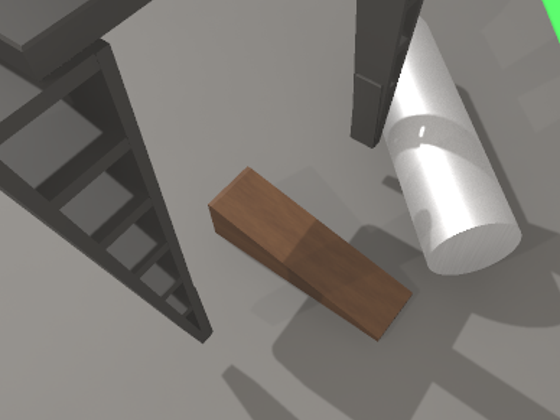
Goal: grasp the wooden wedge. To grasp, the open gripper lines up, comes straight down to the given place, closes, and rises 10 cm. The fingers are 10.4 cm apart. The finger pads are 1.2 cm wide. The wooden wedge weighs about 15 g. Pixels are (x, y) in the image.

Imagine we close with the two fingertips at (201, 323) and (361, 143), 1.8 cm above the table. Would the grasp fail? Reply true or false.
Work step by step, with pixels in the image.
Way in: clear.
Between the pads: nothing. They close 0.3 cm short of it.
Answer: true
